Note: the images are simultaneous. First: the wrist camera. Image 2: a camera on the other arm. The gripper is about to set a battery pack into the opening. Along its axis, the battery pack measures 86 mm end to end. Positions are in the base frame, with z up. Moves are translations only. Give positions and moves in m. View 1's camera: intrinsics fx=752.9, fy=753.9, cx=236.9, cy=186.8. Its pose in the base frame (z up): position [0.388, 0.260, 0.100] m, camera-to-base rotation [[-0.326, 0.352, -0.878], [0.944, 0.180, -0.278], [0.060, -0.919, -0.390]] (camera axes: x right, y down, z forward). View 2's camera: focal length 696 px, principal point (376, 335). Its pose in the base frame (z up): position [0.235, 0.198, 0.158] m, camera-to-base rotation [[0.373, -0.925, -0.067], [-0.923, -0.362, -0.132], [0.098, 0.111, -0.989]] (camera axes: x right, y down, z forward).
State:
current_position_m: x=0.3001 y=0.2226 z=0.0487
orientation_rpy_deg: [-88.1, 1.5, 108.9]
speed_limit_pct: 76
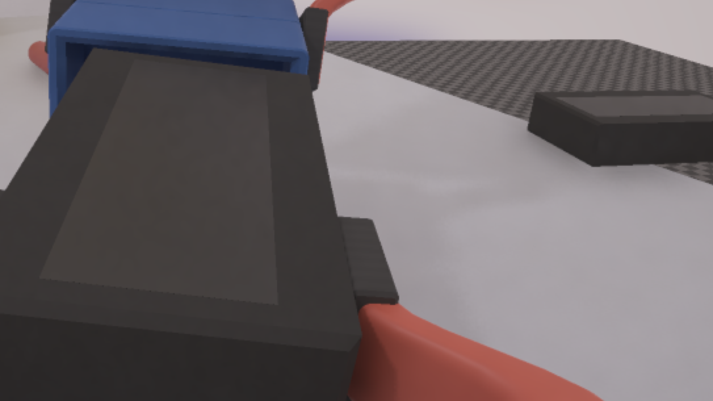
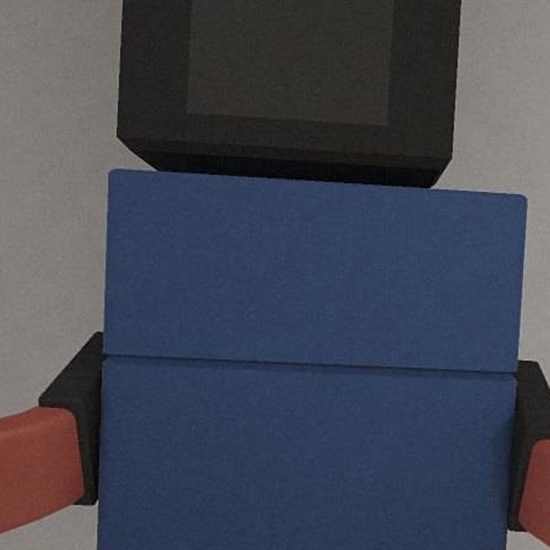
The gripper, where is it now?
x=0.3001 y=0.2226 z=0.0487
